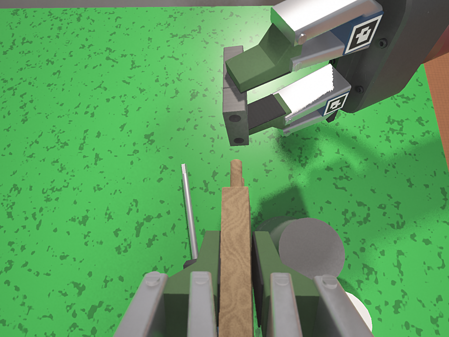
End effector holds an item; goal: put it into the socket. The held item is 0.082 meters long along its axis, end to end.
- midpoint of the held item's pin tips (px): (237, 170)
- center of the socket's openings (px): (237, 130)
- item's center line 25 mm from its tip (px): (238, 220)
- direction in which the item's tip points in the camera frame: [0.01, -0.91, 0.42]
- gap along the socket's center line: 25.9 mm
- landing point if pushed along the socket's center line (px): (237, 127)

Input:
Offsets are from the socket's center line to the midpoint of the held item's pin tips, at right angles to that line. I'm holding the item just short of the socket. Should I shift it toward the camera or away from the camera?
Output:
I should shift it away from the camera.

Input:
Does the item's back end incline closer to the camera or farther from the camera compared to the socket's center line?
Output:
farther

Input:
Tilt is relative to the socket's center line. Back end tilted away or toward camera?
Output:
away

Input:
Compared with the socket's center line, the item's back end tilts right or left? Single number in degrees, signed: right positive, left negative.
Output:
0

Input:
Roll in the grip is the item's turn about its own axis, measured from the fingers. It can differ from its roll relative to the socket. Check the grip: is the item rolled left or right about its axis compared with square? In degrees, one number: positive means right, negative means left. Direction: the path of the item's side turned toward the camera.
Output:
-7
